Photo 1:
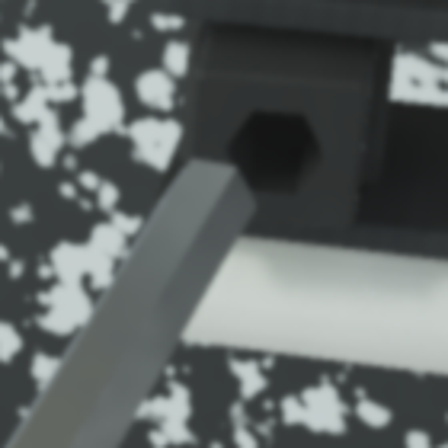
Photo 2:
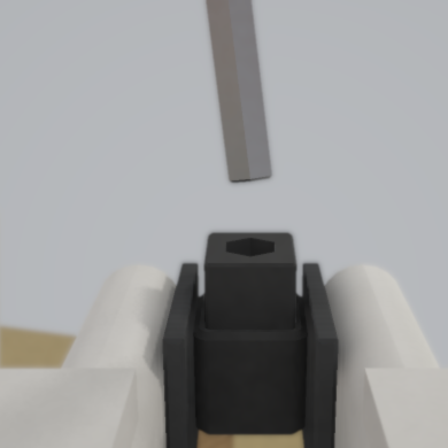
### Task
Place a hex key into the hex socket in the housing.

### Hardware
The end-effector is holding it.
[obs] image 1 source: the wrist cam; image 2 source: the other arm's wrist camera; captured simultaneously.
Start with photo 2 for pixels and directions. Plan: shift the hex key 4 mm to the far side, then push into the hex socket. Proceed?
Not yet. That move goes the wrong way. Swing the hex key's back end 7.1° right and 11.6° to the near side, pivoting on its tip. Move the hex key 4 mm to the near side. Then push it straight in.
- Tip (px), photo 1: (213, 194)
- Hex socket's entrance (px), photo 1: (274, 152)
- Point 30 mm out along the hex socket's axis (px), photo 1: (232, 355)
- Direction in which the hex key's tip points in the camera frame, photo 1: [0.41, -0.64, 0.65]
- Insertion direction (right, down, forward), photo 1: [0.22, -0.59, 0.78]
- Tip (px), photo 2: (251, 180)
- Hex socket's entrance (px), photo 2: (250, 246)
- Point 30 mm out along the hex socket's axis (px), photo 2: (250, 2)
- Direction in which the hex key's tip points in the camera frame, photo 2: [0.12, 0.97, 0.19]
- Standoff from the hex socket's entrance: 8 mm
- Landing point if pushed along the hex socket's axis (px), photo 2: (251, 237)
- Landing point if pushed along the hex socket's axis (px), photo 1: (225, 147)
